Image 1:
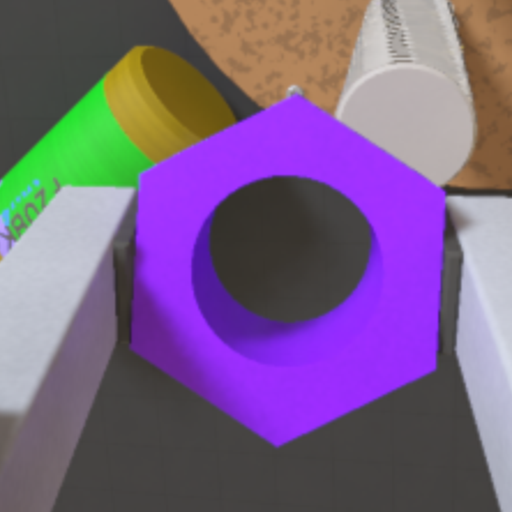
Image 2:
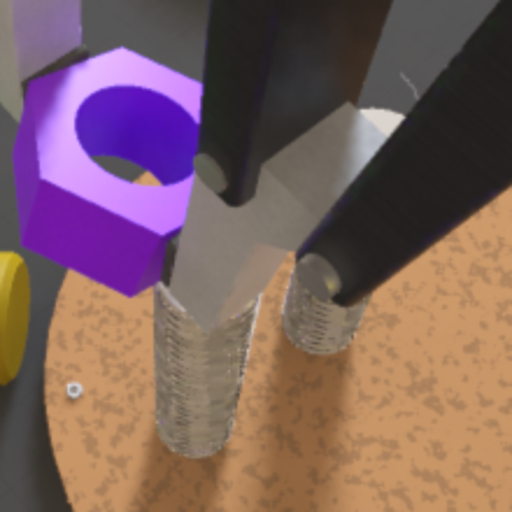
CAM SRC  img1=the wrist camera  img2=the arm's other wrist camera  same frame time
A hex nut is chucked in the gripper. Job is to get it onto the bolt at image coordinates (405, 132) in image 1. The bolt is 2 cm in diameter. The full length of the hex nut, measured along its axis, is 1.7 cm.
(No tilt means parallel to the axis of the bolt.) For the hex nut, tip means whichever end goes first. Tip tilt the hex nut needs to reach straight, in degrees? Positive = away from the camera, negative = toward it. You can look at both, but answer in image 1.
-17°
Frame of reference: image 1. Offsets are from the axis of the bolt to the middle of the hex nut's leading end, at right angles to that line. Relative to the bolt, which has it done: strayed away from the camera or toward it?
away
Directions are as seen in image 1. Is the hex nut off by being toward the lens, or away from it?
Away from the lens, 11.7 mm.
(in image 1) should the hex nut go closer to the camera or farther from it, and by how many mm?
closer to the camera, 11.7 mm
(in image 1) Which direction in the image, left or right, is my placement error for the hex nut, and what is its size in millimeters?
Left, 12.0 mm
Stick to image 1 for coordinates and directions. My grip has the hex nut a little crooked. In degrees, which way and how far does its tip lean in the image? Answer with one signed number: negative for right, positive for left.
4°
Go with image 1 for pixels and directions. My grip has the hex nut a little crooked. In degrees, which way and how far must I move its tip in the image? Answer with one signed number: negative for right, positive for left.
-4°
